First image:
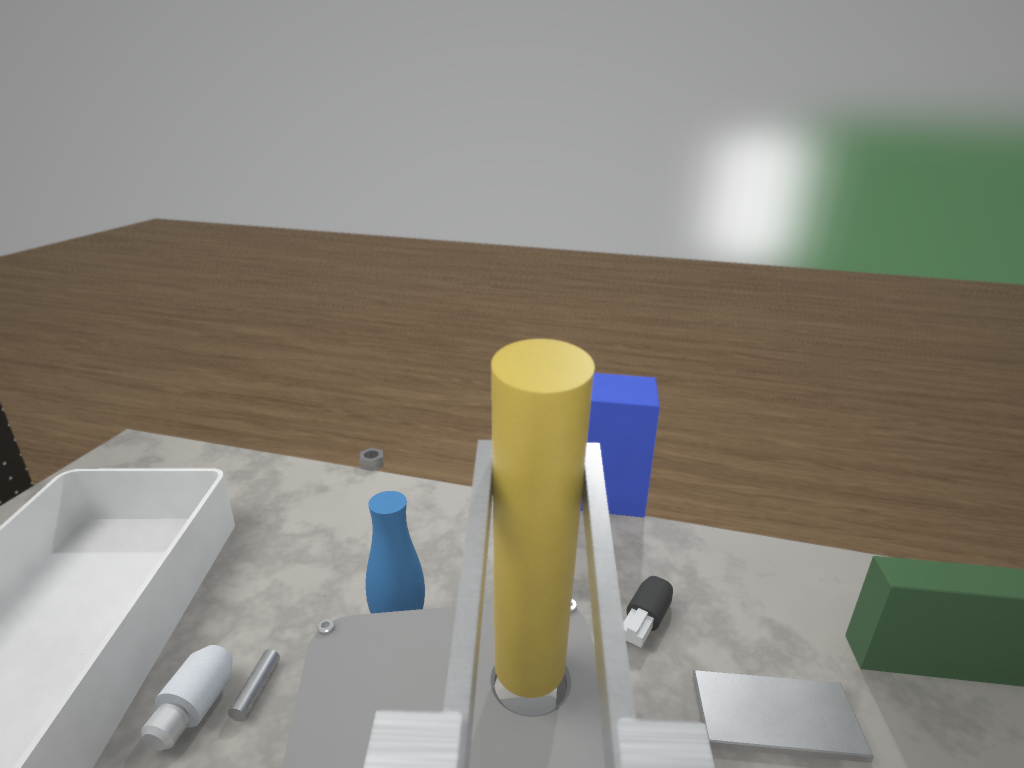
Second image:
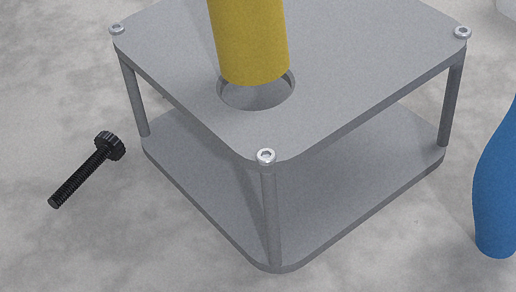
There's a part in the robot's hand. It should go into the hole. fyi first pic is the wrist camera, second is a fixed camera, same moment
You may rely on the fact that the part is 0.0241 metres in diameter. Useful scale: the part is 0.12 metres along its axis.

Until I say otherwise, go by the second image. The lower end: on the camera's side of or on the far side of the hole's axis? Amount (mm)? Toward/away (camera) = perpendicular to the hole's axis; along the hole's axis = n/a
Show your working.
The second image: lower end at (255, 65), hole at (255, 84)
The first image: lower end at (529, 663), hole at (530, 679)
Let g be the gap along the axis, d the offset away from the second image's camera, and s the offset to the right in the second image
s ≈ 0.5 mm
In the second image it looks 6.2 mm out along the axis: 0.76 g + 0.65 d = 6.2
In the first image it looks 4.9 mm out along the axis: 0.62 g - 0.72 d + 0.32 s = 4.9
Solving: g = 7.9 mm, d = 0.3 mm
Answer: 0.3 mm to the far side
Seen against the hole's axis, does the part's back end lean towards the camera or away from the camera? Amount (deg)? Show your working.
Lower end at (255, 65)
10 mm back along its center line: (251, 40)
If it were straight, that would be at (252, 42)
The difference has a component of 2.1 px away from the camera
At about 1.81 px/mm, that's 2.1 / 1.81 = 1.2 mm
Its back end leans asin(1.2 / 10) = 7° that way, so its lower end points towards the camera
Answer: 7° away
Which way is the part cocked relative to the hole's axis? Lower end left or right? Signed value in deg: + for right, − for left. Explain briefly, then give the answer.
Lower end at (255, 65)
10 mm back along its center line: (251, 40)
If it were straight, that would be at (252, 42)
The difference has a component of 1.6 px left
At about 3.0 px/mm, that's 1.6 / 3.0 = 0.5 mm
Its back end leans asin(0.5 / 10) = 3° that way, so its lower end points right
Answer: 3
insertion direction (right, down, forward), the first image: [-0.02, 0.90, 0.44]
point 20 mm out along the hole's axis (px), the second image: (251, 37)
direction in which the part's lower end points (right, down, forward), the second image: [0.13, 0.76, 0.63]
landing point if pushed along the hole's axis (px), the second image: (256, 83)
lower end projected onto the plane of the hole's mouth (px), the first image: (529, 679)
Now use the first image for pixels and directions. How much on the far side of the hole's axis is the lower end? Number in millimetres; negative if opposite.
0.0
